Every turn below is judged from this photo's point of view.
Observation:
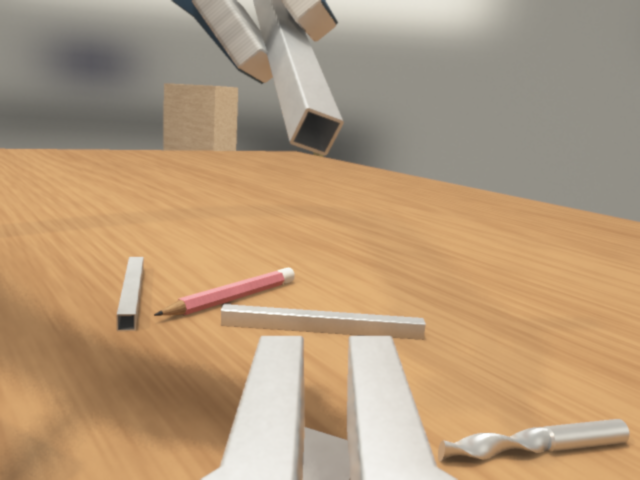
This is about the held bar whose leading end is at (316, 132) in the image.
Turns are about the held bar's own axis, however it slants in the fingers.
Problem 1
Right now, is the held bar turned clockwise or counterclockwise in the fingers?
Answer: counterclockwise

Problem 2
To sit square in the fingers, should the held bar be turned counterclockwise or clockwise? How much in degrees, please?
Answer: clockwise, 29°
